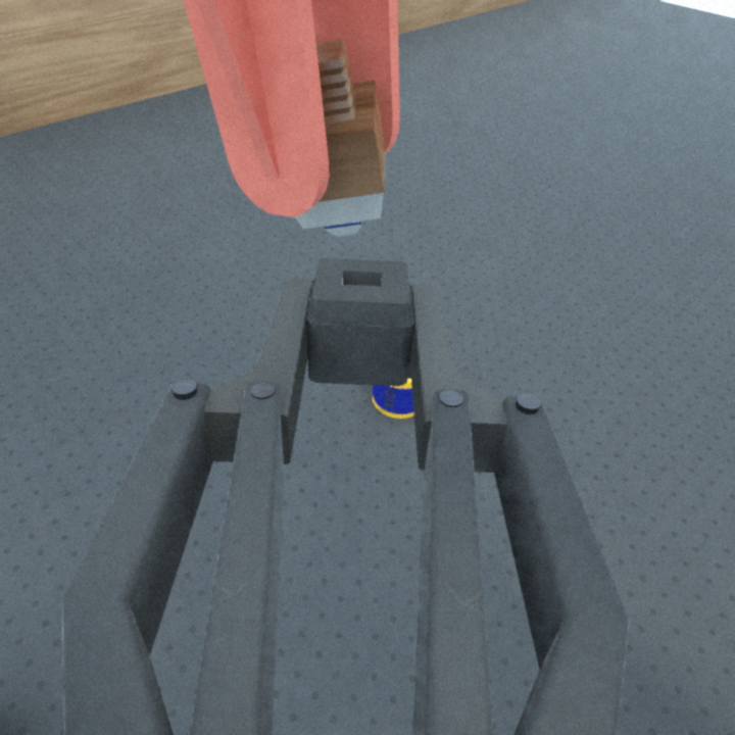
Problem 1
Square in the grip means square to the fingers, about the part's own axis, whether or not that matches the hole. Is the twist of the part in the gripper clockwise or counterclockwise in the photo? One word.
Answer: counterclockwise
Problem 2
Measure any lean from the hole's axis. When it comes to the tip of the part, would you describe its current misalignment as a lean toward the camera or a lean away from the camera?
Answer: Away
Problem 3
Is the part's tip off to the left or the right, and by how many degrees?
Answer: The right, 12°
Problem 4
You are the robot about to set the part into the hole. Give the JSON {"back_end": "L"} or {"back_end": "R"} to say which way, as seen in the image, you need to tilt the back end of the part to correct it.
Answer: {"back_end": "R"}
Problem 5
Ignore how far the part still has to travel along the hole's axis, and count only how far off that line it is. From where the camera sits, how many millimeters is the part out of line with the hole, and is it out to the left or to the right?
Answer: 4 mm, to the left
